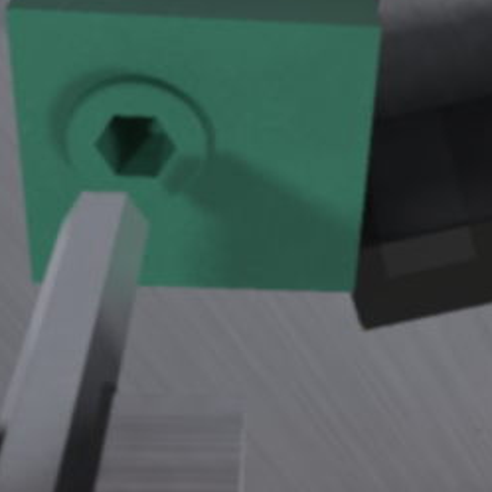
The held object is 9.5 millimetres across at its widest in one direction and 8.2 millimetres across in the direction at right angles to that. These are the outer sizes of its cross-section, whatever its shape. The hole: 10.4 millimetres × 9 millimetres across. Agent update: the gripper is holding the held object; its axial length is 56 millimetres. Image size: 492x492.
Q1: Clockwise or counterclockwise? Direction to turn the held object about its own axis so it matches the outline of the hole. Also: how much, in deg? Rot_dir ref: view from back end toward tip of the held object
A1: clockwise, 1 degree

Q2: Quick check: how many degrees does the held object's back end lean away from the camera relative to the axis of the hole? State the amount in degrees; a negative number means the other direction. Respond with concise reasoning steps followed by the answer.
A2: If it were straight, the held object would be seen about 36° from end-on
It's seen about 36° from end-on
Its back end leans 36 - 36 = 0°
Answer: 0

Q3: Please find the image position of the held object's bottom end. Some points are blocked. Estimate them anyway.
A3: (107, 220)

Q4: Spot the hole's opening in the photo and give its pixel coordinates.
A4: (135, 146)

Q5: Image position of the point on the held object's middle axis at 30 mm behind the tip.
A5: (54, 419)

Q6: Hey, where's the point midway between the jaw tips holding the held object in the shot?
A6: (53, 440)

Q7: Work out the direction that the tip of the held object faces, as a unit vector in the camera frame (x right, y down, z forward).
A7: [-0.04, -0.51, 0.86]

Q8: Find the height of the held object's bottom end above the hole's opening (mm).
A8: 16.9 mm

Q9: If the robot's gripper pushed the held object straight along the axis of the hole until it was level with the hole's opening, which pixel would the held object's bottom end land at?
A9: (127, 143)
